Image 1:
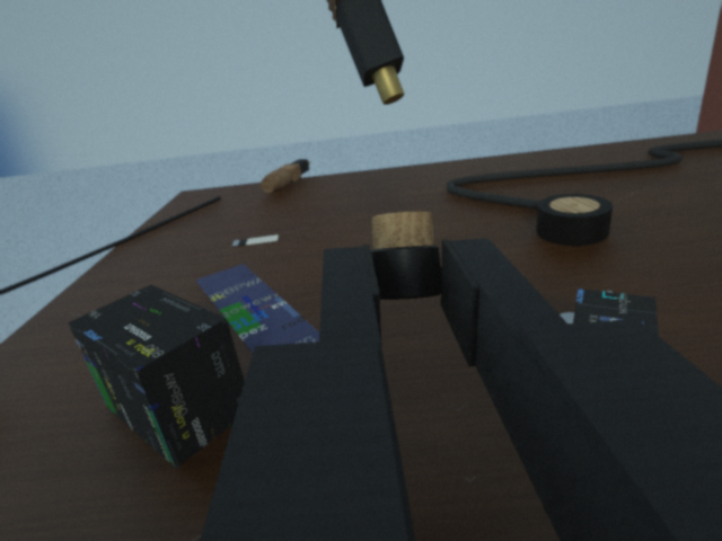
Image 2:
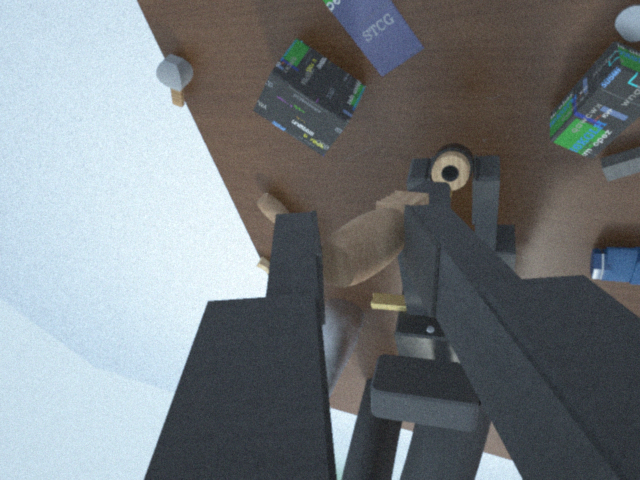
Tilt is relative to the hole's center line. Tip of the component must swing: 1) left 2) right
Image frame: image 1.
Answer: 1
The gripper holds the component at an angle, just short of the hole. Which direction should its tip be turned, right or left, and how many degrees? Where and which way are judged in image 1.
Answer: Left, 18 degrees
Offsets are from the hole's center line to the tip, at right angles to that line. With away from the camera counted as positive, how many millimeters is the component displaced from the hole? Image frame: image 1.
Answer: 2 mm
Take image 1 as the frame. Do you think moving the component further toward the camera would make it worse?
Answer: No
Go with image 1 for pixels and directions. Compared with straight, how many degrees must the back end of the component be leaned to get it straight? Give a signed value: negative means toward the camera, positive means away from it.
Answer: +2°
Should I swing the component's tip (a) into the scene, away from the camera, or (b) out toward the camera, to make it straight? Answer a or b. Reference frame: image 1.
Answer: b
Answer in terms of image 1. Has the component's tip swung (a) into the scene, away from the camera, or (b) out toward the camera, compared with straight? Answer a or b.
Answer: a
